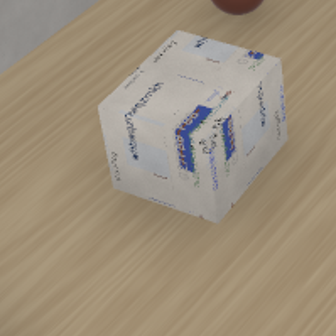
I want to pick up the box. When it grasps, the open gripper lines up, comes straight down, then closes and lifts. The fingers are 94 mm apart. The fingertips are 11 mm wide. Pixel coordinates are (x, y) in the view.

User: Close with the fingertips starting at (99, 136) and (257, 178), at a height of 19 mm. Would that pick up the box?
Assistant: Yes.
